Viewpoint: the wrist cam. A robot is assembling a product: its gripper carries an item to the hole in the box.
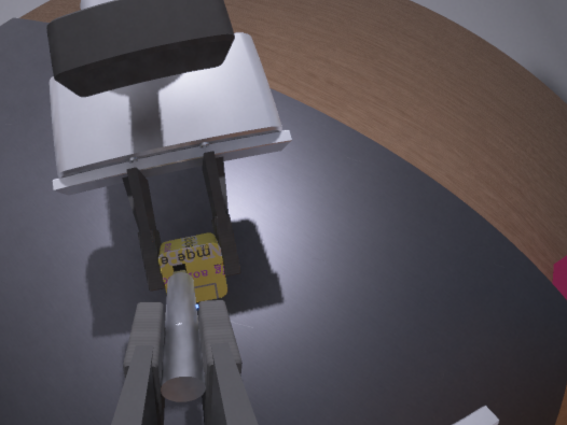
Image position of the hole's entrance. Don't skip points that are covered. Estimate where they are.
[179, 270]
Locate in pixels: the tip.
[180, 276]
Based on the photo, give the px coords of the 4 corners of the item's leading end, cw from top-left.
[172, 271], [185, 269], [187, 280], [175, 283]
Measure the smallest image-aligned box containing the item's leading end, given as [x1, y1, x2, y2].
[172, 269, 187, 283]
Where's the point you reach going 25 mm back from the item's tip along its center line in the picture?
[181, 306]
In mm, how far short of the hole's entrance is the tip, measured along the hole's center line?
10.7 mm
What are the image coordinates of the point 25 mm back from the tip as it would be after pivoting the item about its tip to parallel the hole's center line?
[181, 306]
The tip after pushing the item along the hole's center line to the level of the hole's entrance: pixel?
[180, 266]
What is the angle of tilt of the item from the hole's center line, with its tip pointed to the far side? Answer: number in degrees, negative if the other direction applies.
0
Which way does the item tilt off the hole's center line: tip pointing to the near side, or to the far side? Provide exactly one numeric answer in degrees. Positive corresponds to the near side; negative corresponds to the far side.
0
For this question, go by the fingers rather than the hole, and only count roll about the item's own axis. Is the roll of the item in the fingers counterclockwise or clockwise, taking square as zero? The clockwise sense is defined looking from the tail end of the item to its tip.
counterclockwise
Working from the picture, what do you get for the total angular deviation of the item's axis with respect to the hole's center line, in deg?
0°
